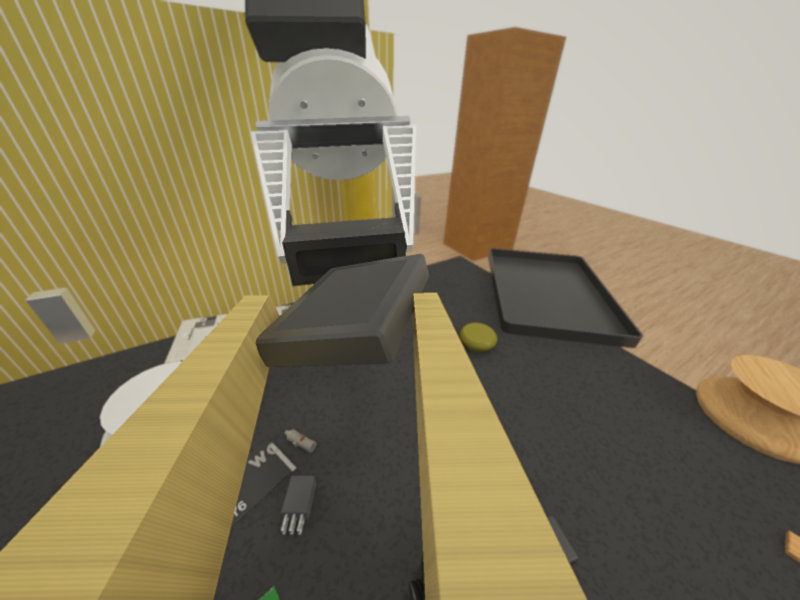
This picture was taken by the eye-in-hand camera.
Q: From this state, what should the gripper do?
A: Tilt the grasped module's rear end 25° to the right, pivoting on its leading end. Twist it 14° clockwise, as seen from its rear end. Move the grasped module 1.2 cm to the left and 0.1 cm nearer to the camera. Then push it straight in.
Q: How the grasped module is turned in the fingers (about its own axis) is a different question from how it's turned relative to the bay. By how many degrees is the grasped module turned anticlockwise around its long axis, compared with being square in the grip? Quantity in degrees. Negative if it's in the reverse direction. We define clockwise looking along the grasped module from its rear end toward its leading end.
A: 16
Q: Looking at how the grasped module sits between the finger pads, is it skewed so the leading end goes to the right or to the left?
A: Right
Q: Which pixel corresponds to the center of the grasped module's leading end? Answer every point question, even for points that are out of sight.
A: [377, 272]
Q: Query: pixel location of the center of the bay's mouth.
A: [347, 259]
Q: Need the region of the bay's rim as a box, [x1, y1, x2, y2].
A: [294, 242, 397, 277]
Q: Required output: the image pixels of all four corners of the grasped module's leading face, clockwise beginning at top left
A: [332, 269], [422, 254], [427, 275], [339, 287]
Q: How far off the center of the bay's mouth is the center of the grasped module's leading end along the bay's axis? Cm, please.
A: 1.5 cm
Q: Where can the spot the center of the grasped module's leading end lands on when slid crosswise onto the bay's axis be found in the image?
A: [348, 273]
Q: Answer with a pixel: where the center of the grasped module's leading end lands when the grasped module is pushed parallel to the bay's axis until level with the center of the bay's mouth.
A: [374, 258]
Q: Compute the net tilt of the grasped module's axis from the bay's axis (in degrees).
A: 25°
